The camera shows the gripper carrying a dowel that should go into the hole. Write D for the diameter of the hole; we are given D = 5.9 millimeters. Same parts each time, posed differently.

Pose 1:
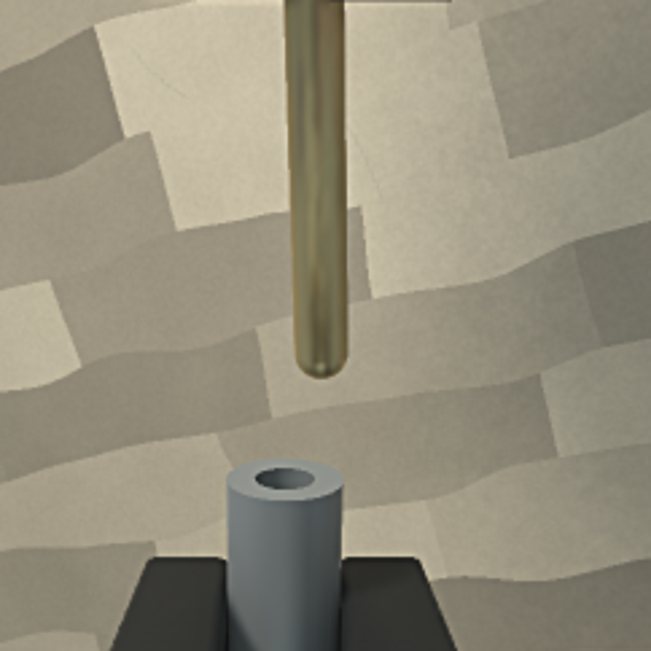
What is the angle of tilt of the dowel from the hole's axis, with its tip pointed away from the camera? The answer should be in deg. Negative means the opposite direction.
2
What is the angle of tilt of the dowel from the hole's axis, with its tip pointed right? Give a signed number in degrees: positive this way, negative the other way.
2
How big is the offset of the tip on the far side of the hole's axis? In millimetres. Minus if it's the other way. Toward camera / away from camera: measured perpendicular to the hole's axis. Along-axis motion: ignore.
0.6
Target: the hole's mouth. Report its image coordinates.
[284, 478]

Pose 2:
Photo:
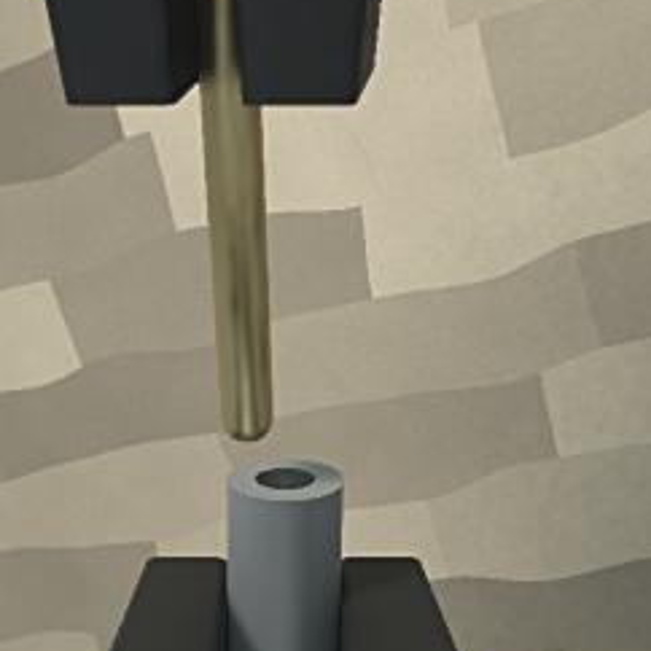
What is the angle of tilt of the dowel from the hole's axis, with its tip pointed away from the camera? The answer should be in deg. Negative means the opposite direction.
7
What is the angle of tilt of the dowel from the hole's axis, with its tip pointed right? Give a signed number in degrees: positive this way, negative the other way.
2
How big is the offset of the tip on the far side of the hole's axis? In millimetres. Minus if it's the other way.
-0.4
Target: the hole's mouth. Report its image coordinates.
[284, 478]

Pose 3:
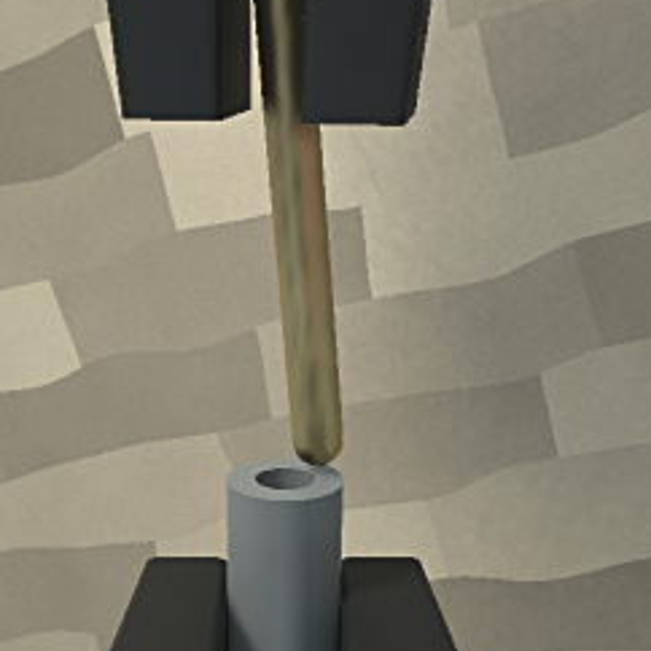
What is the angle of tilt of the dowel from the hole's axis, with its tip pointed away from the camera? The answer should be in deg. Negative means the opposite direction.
-7
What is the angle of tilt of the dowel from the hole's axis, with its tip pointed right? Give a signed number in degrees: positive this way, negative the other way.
6
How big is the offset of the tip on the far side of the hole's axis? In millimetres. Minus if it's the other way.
2.3
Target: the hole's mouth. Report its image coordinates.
[284, 478]

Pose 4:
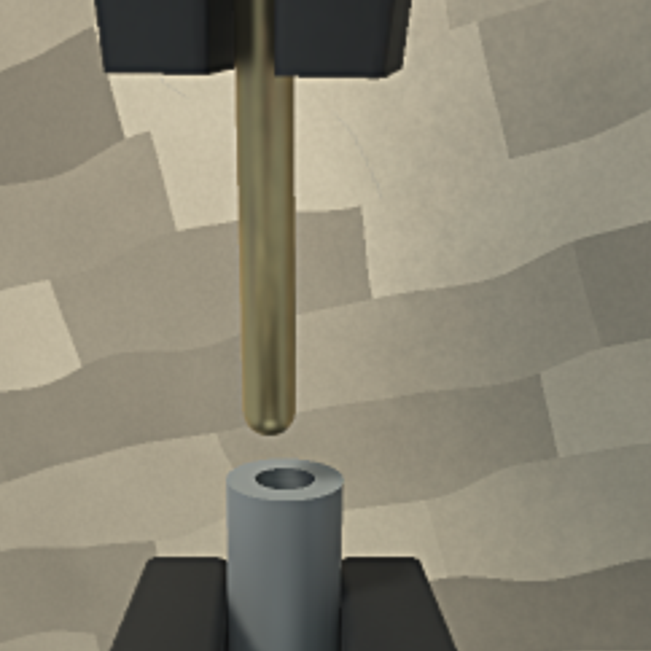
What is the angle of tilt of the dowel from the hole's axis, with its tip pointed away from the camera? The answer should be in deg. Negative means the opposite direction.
0
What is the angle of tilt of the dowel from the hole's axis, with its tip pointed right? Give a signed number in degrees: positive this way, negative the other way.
1
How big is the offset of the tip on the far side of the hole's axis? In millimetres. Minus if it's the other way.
0.0
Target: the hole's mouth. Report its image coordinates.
[284, 478]

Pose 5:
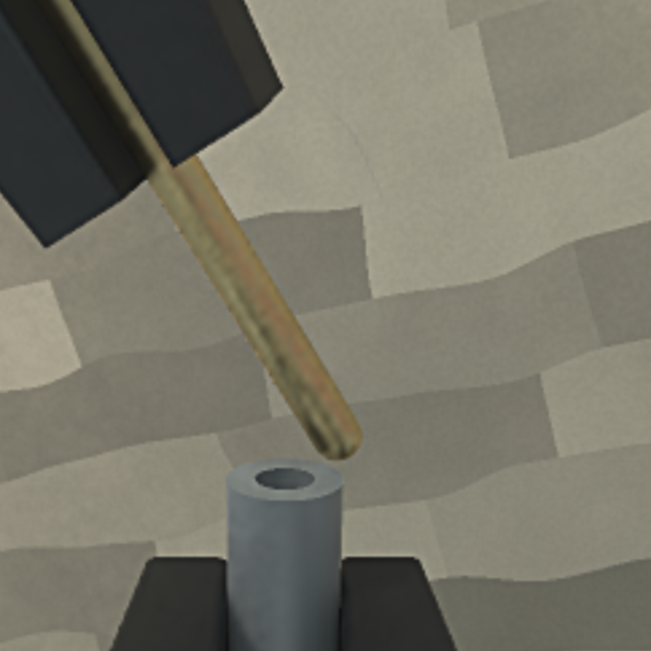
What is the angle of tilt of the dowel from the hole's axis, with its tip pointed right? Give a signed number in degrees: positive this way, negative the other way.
32
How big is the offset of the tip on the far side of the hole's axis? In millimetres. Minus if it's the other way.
3.7
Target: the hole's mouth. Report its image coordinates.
[284, 478]

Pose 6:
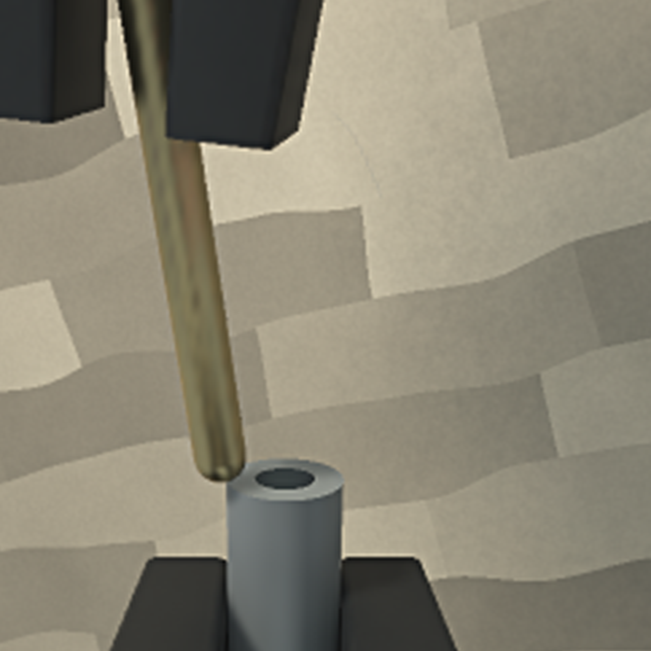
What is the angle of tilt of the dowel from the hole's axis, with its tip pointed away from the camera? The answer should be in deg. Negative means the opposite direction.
-2
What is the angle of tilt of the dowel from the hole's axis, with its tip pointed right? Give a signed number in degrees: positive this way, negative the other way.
8
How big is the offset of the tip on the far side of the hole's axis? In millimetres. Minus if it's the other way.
-2.0
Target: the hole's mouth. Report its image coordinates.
[284, 478]

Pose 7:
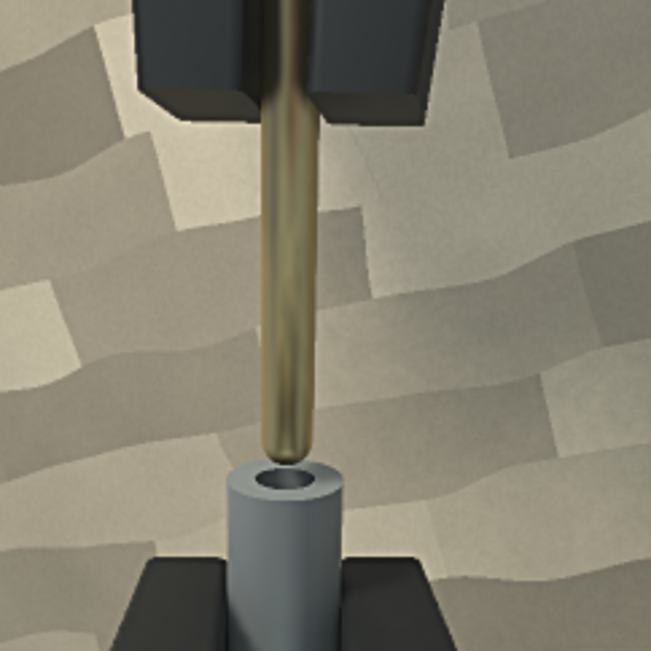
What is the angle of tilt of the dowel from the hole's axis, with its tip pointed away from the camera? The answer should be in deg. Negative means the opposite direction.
0
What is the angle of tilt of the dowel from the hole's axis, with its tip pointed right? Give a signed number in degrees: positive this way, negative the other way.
0
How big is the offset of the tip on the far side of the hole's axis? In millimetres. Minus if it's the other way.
0.2
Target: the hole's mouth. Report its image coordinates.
[284, 478]
